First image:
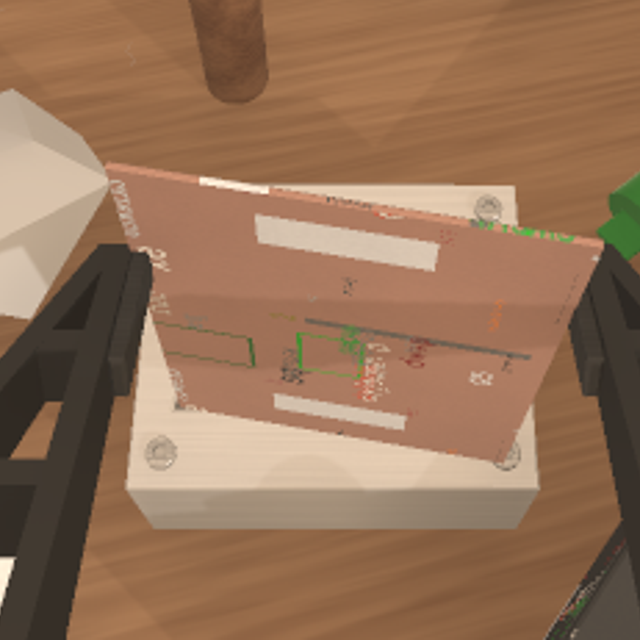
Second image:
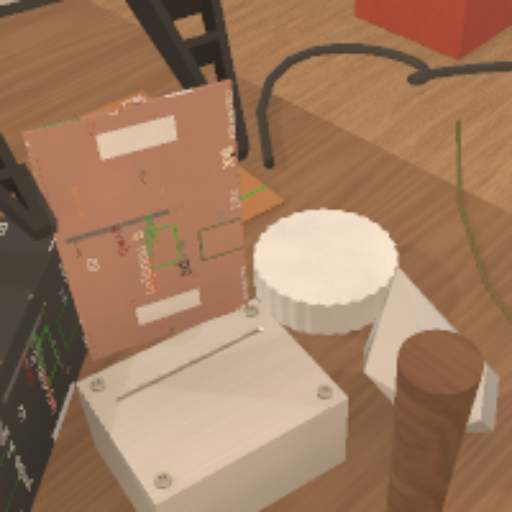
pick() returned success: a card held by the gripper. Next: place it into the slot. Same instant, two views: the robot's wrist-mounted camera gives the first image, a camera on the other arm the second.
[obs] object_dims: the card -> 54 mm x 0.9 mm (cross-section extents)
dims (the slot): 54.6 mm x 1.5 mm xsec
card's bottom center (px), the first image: [340, 432]
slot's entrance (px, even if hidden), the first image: [330, 403]
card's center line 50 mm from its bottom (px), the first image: [345, 323]
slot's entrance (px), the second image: [191, 362]
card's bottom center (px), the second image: [172, 332]
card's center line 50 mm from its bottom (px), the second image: [150, 215]
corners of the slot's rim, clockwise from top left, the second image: [117, 396], [256, 328], [259, 330], [119, 399]
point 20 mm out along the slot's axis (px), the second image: [184, 320]
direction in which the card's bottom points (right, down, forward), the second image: [-0.01, 0.64, 0.77]
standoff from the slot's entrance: 9 mm
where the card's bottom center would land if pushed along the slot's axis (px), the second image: [175, 351]
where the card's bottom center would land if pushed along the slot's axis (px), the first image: [340, 446]

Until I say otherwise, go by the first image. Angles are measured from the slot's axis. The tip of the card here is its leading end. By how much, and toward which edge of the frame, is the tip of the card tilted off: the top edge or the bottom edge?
1.6° toward the bottom edge

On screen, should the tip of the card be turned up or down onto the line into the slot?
up

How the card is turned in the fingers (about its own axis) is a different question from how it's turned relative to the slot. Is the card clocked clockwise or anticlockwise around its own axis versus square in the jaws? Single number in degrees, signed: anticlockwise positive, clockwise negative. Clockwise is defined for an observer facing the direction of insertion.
-9.2

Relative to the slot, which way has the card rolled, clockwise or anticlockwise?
clockwise

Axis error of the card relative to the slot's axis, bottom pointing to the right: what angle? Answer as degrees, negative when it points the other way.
-1.0

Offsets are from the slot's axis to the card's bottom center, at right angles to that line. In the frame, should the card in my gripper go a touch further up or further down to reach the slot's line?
up

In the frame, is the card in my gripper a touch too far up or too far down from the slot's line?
down

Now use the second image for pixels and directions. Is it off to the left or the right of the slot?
left

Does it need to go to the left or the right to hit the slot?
right

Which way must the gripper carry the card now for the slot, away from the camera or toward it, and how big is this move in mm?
Toward the camera, 6 mm.

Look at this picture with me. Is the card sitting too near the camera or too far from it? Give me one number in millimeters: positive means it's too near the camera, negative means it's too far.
-6 mm

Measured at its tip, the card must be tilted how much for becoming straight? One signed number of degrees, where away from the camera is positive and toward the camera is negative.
-1.9°

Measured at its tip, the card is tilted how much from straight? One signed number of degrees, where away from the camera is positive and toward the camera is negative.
+1.9°
